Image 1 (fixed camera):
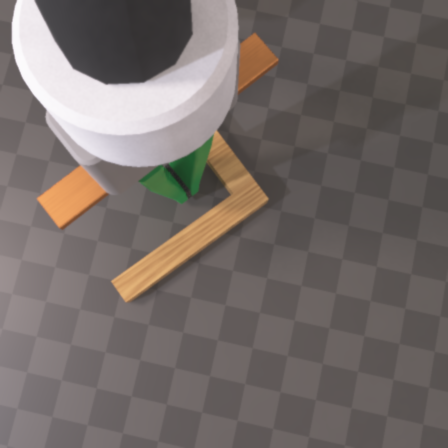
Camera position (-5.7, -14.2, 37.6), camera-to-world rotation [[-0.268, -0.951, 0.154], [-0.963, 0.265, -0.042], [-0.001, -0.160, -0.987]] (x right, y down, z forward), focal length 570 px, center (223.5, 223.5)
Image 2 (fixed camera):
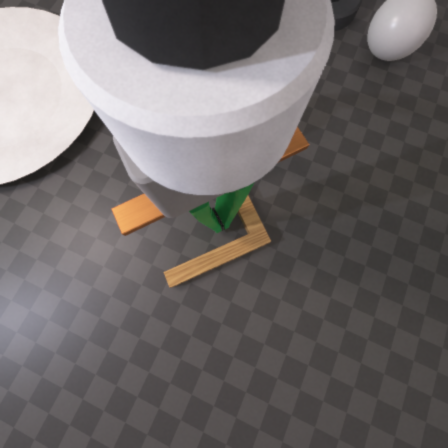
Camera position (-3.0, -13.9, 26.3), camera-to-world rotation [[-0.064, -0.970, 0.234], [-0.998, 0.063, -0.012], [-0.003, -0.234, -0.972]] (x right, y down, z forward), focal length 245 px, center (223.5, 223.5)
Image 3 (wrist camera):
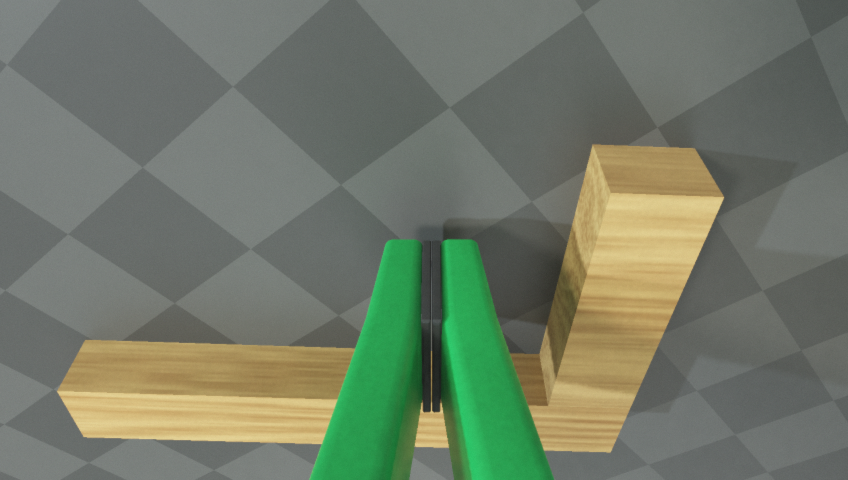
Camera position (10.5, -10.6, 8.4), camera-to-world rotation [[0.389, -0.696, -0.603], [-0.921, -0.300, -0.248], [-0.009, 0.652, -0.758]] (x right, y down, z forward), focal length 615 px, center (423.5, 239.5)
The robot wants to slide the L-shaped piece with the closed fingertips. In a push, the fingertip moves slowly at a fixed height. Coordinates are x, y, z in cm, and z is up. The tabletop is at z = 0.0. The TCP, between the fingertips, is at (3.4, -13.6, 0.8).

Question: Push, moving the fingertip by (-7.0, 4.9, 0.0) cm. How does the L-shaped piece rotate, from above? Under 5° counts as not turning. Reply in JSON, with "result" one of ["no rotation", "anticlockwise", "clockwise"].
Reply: {"result": "anticlockwise"}

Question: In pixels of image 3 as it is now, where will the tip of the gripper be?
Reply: (108, 430)

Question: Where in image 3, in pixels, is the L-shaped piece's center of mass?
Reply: (424, 367)

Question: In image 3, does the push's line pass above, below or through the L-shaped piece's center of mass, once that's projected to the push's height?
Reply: Above it

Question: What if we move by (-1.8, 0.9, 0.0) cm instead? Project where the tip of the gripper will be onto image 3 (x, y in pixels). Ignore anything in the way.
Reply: (353, 336)
